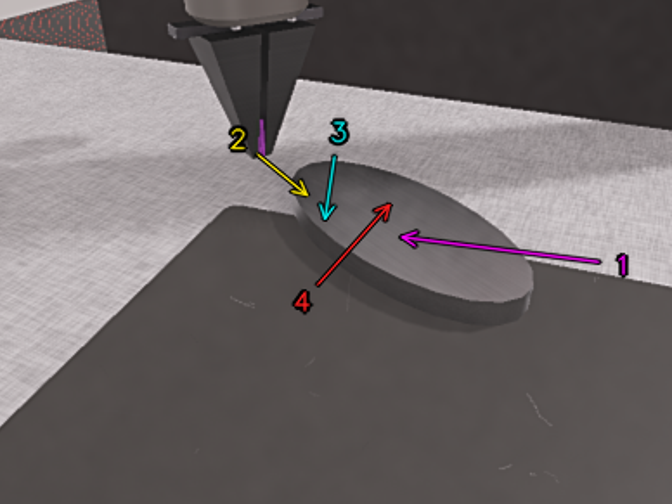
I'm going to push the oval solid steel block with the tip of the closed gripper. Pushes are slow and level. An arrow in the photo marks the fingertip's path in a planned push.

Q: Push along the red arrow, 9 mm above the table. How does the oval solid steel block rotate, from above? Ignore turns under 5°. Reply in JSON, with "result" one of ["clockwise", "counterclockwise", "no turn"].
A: {"result": "clockwise"}
